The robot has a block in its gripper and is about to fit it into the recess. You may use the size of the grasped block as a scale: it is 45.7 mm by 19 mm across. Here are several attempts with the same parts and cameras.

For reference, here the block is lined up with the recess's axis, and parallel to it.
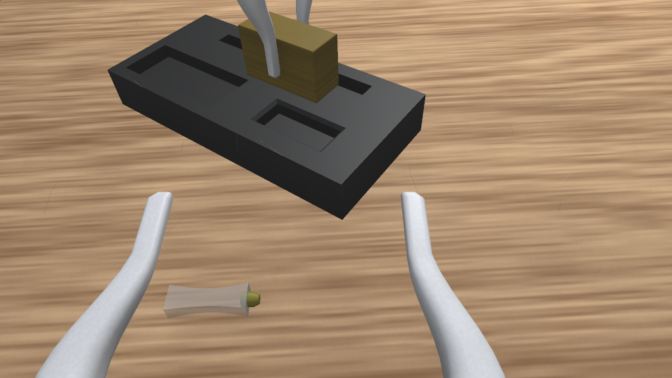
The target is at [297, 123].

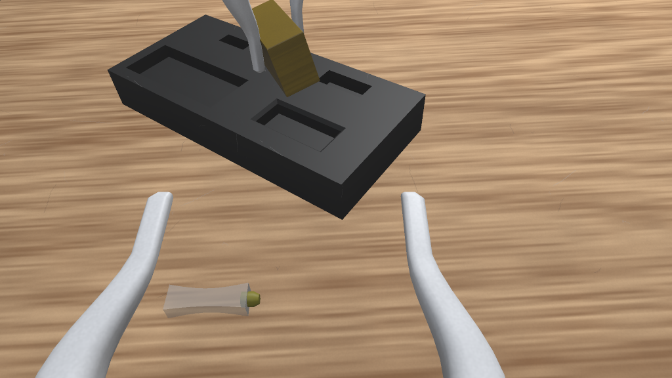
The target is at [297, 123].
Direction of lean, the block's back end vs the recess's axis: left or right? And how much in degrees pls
left, 13°
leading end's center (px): [288, 69]
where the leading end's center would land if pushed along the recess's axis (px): [293, 110]

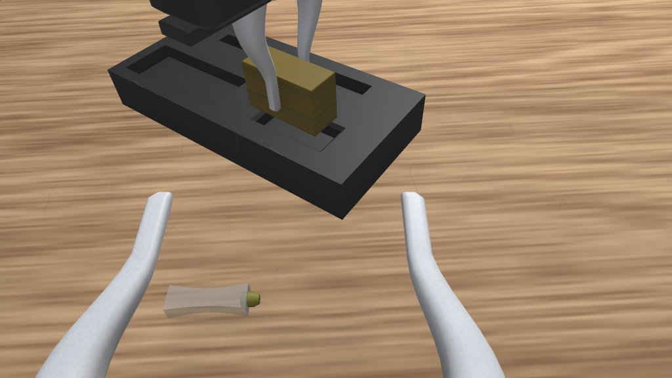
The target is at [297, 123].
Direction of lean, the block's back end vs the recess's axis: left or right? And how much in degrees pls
0°
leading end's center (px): [293, 111]
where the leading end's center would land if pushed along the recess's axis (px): [295, 127]

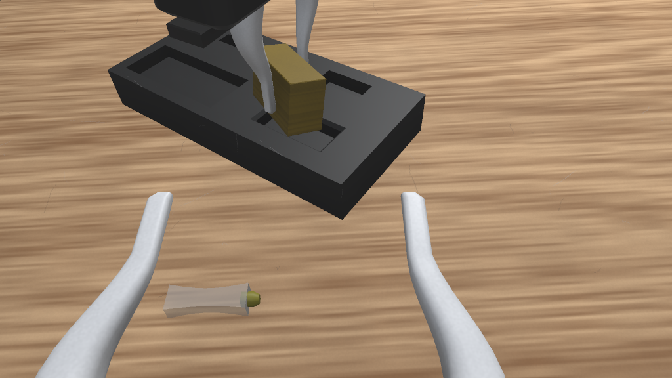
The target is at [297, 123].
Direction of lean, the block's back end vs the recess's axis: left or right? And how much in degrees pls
right, 9°
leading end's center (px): [285, 112]
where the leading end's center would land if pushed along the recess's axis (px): [288, 130]

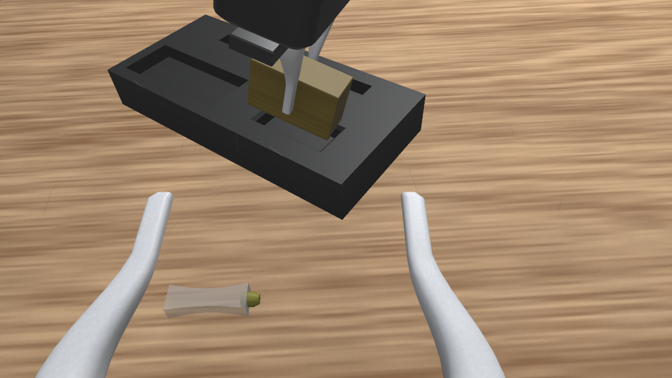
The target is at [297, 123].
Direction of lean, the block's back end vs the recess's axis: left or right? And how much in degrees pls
right, 12°
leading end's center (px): [295, 112]
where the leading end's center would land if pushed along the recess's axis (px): [298, 137]

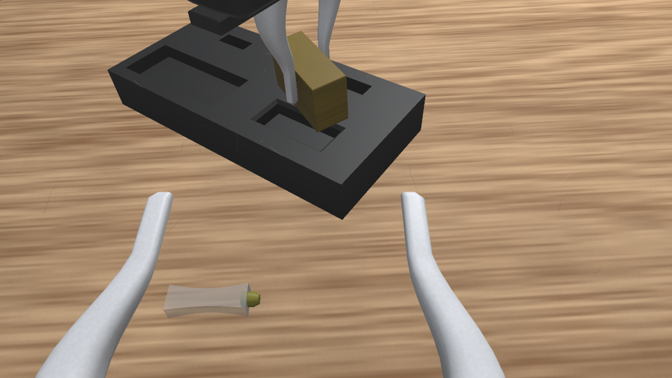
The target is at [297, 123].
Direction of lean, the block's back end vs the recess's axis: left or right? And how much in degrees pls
left, 2°
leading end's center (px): [311, 101]
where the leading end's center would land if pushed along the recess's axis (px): [313, 119]

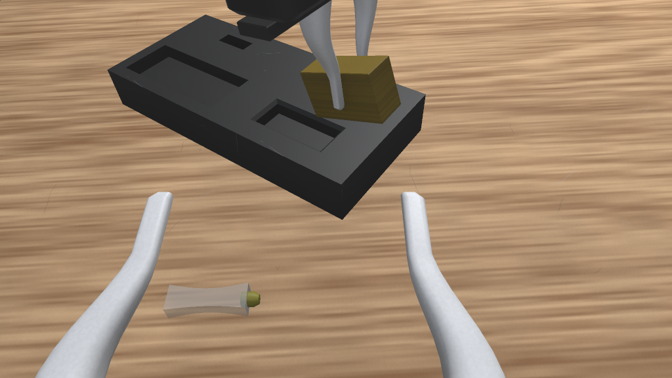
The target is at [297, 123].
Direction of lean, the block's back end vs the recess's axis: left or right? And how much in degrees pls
left, 15°
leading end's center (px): [357, 111]
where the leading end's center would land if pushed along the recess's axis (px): [357, 121]

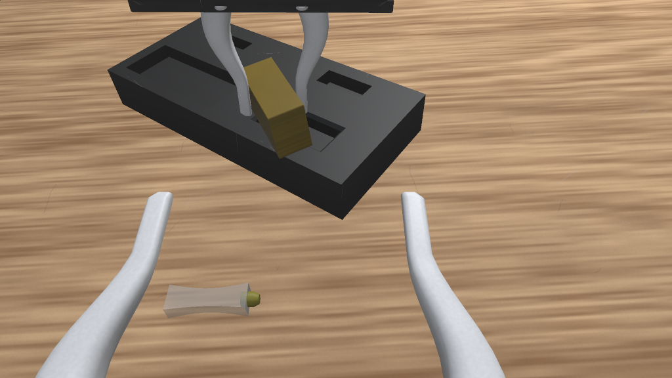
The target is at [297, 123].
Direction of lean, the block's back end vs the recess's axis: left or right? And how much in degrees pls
left, 5°
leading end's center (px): [280, 126]
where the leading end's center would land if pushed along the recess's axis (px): [281, 129]
